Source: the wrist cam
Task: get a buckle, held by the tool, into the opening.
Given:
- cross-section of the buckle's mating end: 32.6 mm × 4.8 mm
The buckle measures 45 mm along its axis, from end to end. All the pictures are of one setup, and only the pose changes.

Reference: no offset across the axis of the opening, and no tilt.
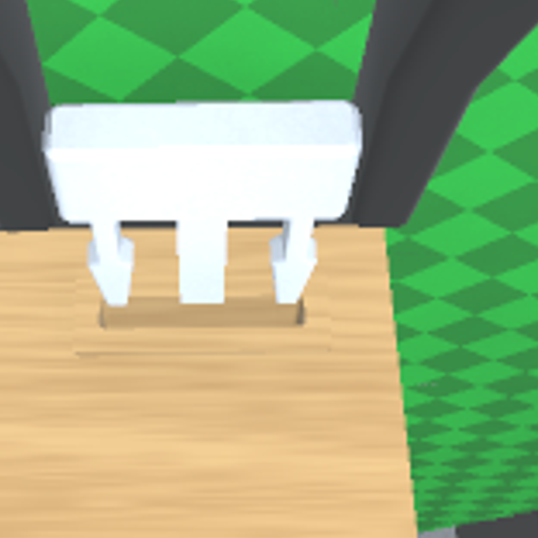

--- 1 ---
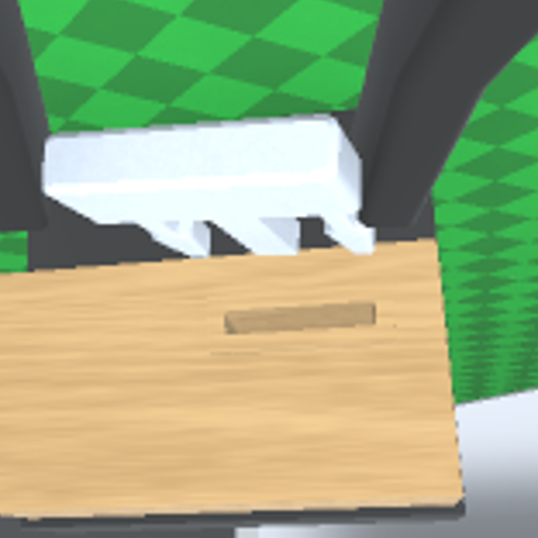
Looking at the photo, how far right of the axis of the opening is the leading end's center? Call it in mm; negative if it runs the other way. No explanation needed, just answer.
+3
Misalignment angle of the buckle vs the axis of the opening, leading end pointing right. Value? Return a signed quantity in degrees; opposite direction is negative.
+9
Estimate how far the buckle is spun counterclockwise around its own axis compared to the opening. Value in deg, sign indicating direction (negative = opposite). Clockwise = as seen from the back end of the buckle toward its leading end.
-6
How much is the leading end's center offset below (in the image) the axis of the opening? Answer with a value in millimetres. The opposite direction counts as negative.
+4
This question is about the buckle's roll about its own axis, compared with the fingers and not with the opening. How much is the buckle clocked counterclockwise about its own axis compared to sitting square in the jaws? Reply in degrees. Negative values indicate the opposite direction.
-4
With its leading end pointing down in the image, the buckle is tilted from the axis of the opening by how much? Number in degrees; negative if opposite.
-4
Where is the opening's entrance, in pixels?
(299, 318)
